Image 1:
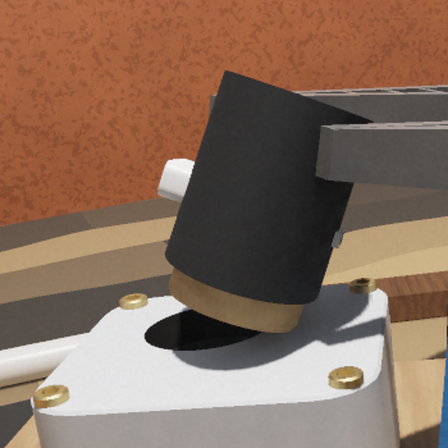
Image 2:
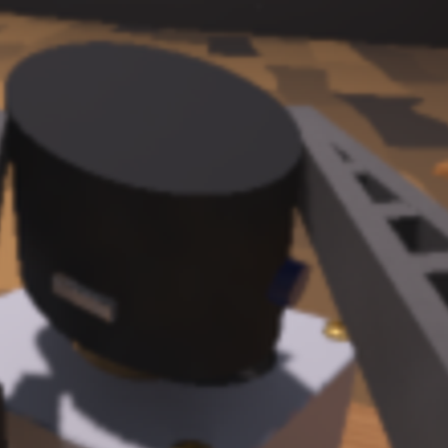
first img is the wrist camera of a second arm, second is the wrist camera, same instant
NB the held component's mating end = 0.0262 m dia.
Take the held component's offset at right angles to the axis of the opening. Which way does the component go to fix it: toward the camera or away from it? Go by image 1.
Away from the camera, 8.1 mm.
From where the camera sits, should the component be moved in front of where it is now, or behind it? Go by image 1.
behind
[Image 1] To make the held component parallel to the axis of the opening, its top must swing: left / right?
Left
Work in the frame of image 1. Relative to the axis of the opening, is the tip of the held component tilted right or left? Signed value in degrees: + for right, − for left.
-25
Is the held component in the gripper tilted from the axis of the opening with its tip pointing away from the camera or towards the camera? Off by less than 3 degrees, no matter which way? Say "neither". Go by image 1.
Towards
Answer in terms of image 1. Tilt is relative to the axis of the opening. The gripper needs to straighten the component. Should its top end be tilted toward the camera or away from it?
toward
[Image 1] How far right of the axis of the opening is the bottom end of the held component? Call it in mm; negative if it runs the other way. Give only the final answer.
5.0
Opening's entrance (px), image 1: (209, 326)
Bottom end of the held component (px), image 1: (232, 308)
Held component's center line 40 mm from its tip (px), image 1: (295, 113)
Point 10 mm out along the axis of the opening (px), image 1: (202, 279)
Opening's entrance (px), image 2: (198, 349)
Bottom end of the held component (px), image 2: (145, 320)
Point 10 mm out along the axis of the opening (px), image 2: (205, 295)
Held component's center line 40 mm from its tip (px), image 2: (146, 128)
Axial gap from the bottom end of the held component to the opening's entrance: 5.7 mm
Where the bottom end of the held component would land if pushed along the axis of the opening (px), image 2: (142, 351)
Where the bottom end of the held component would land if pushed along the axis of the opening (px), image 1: (236, 335)
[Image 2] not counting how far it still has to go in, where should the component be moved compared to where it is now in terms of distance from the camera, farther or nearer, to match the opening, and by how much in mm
farther, 2.7 mm
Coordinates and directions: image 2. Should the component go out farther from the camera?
Yes
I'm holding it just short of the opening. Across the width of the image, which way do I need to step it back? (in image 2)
To the right.
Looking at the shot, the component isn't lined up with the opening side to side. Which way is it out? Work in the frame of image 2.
Left
